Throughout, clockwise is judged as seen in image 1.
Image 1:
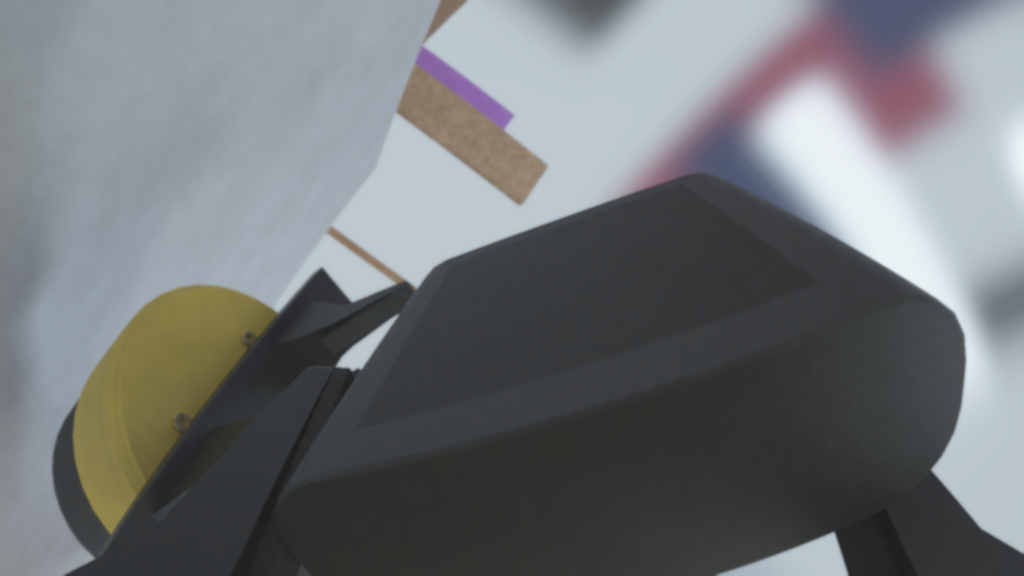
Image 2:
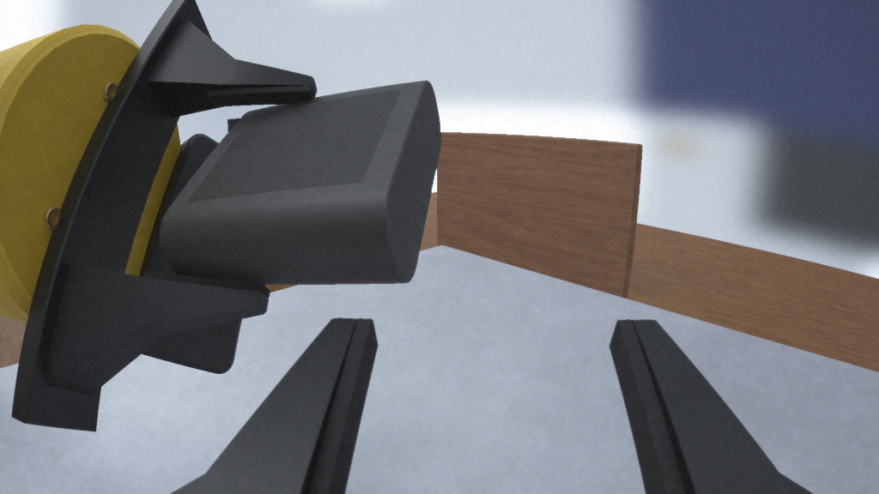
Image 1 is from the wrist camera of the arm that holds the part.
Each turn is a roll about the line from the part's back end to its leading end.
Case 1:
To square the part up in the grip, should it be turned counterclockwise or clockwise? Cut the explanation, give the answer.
Clockwise
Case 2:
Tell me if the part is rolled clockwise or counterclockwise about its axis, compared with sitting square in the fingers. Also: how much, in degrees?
20° counterclockwise
